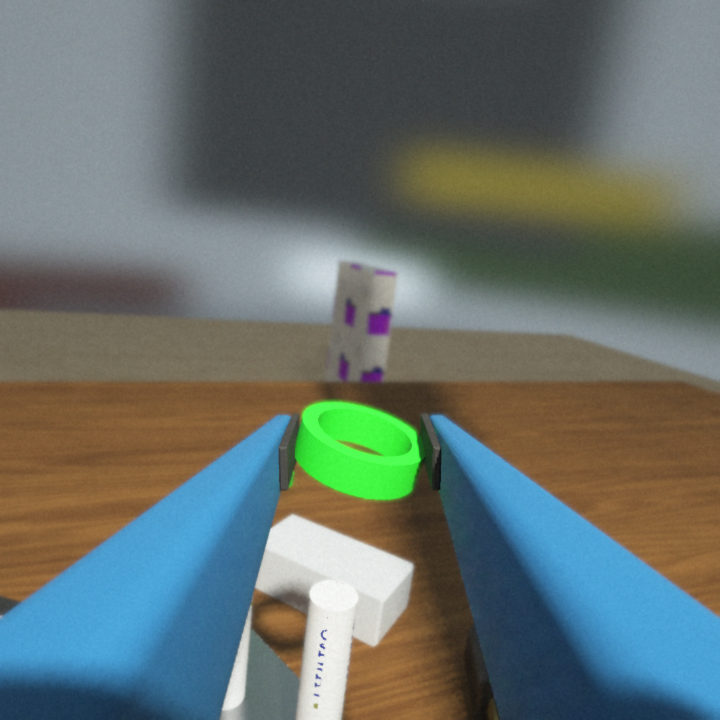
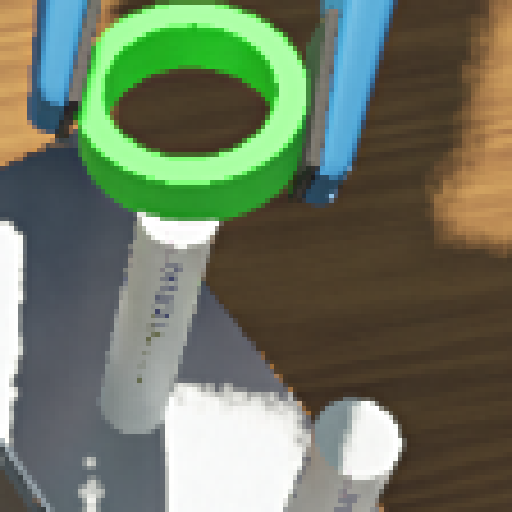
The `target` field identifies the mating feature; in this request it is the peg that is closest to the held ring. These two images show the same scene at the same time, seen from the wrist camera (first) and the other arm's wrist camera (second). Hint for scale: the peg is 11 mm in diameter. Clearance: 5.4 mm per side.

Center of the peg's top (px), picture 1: (333, 595)
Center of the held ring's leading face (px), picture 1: (354, 463)
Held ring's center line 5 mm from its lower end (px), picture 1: (361, 444)
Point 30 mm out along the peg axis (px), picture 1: (349, 473)
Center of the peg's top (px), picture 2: (178, 211)
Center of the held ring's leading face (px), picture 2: (190, 132)
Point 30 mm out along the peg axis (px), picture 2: (207, 88)
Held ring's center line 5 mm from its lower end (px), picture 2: (190, 107)
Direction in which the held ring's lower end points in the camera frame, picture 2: [0.13, 0.68, 0.72]
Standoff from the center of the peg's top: 29.3 mm
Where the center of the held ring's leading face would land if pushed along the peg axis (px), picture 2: (163, 251)
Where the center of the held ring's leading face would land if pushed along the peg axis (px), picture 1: (340, 577)
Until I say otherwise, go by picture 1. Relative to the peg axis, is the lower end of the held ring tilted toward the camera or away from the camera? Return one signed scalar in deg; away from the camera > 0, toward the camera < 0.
3
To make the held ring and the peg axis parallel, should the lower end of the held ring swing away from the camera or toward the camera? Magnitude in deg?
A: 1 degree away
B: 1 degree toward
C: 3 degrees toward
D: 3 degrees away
C
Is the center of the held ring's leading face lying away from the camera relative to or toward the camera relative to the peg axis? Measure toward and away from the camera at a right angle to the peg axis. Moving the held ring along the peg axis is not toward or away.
Away
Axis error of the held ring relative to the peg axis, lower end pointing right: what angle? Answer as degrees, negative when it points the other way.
-9
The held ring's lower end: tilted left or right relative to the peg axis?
Left
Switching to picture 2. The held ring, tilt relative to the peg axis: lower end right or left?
Right
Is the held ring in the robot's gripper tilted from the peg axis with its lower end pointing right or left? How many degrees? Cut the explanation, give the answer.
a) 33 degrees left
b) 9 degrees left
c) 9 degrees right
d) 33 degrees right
c
